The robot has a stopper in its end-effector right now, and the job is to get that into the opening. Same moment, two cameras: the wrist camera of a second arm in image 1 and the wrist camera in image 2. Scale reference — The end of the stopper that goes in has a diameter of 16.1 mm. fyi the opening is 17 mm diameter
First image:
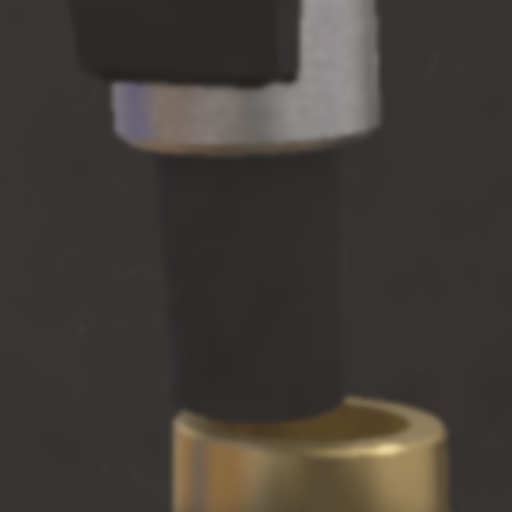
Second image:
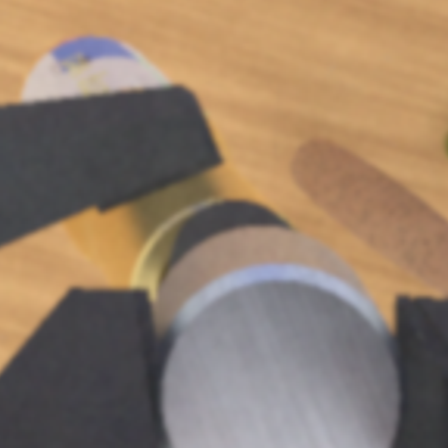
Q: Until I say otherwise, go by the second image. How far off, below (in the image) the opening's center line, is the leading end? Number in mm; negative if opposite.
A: -4

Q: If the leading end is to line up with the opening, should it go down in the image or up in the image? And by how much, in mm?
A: 4 mm down

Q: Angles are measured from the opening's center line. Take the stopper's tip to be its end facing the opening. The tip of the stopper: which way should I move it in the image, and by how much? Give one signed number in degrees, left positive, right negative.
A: 8°

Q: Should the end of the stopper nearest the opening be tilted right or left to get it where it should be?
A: left
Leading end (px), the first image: (258, 393)
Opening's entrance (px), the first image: (307, 419)
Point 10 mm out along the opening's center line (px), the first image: (305, 299)
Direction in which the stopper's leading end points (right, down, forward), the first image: [0.05, 1.00, 0.02]
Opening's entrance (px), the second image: (227, 300)
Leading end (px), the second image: (236, 265)
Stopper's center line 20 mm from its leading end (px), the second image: (258, 331)
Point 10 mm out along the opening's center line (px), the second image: (250, 332)
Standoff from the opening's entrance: 2 mm
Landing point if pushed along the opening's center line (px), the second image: (232, 260)
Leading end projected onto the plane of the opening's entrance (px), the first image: (258, 414)

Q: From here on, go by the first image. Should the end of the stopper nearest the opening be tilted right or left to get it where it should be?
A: left

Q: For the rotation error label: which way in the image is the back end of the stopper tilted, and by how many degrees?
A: Left, 2°
